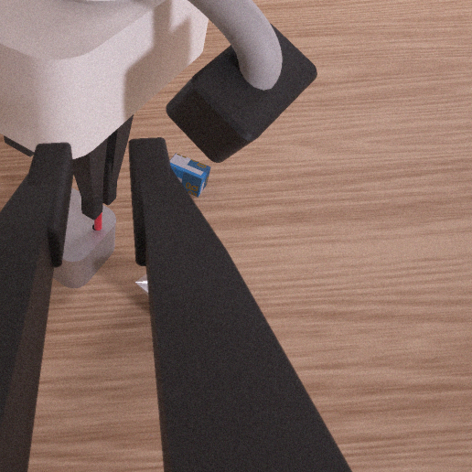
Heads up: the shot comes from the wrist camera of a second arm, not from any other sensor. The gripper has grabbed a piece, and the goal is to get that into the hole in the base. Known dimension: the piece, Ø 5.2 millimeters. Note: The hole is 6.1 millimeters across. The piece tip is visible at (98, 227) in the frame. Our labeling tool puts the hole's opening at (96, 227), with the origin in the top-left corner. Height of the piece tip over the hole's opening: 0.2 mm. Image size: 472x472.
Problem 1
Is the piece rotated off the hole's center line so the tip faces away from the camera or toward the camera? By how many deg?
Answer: 0°

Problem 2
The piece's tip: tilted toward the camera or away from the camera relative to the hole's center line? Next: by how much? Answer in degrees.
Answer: 0°

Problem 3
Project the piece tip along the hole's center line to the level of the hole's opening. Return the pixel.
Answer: (98, 228)

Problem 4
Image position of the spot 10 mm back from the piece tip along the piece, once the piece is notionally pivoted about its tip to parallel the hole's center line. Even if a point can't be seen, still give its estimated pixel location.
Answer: (98, 218)
